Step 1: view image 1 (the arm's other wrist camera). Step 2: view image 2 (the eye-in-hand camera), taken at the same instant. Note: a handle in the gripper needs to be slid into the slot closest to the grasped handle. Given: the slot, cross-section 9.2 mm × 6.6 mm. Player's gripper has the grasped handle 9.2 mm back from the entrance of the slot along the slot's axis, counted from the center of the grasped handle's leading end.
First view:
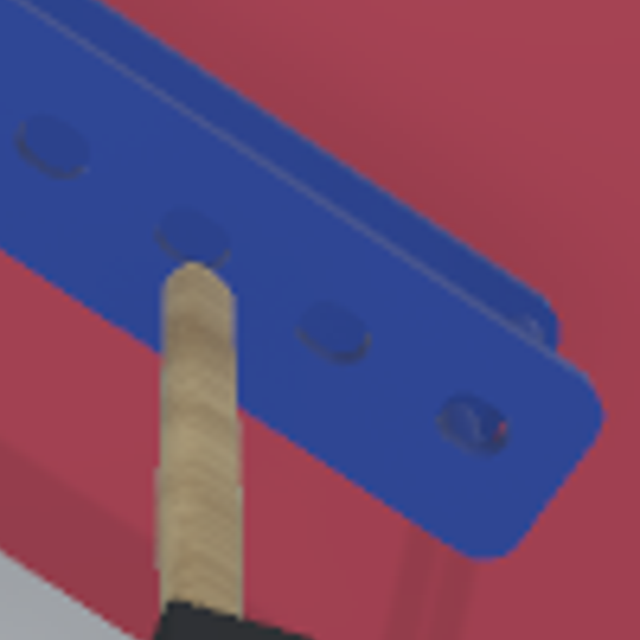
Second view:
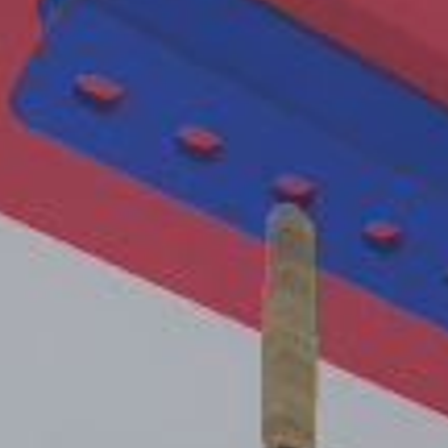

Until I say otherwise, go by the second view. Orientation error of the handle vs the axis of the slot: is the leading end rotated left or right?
right
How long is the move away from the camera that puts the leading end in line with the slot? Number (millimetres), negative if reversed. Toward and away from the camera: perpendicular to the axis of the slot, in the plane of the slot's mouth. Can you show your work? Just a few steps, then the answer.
The second view: leading end at (290, 213), slot at (293, 193)
The first view: leading end at (198, 279), slot at (193, 240)
Let g be the gap along the axis, d the offset away from the second view's camera, and s the offset to the right in the second view
s ≈ -0.9 mm
In the second view it looks 3.5 mm out along the axis: 0.59 g + 0.81 d = 3.5
In the first view it looks 4.2 mm out along the axis: 0.24 g - 0.93 d + 0.28 s = 4.2
Solving: g = 9.2 mm, d = -2.4 mm
Answer: 2.4
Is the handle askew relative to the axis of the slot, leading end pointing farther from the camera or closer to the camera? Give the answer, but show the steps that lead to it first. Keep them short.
Leading end at (290, 213)
50 mm back along its center line: (289, 373)
If it were straight, that would be at (309, 431)
The difference has a component of 54.3 px closer to the camera
At about 5.25 px/mm, that's 54.3 / 5.25 = 10.3 mm
Its back end leans asin(10.3 / 50) = 12° that way, so its leading end points farther from the camera
Answer: farther
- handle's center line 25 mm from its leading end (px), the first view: (199, 390)
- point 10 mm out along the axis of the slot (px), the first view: (188, 261)
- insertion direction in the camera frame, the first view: [0.06, -0.14, 0.99]
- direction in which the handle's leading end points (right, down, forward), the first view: [0.00, -0.34, 0.94]
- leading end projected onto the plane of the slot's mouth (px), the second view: (287, 183)
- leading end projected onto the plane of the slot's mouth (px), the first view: (202, 259)
